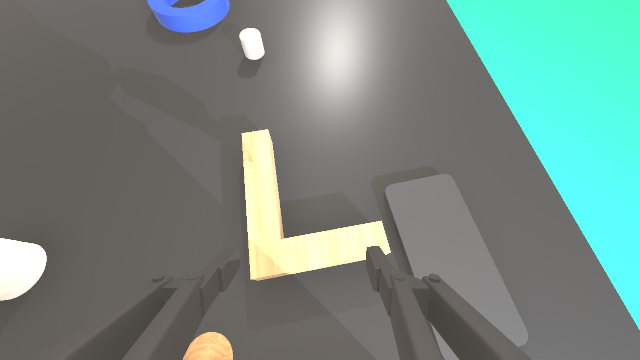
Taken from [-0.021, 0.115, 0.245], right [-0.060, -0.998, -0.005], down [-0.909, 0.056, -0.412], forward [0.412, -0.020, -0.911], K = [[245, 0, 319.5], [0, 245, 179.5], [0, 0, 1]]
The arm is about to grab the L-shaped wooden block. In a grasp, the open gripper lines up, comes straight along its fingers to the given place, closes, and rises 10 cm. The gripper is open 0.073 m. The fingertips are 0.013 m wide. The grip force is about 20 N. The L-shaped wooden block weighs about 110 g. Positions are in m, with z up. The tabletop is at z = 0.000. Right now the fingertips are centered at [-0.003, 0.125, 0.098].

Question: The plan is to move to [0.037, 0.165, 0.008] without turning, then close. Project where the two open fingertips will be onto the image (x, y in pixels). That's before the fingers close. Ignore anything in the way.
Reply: [228, 228] and [303, 228]

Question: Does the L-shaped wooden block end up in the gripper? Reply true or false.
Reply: false
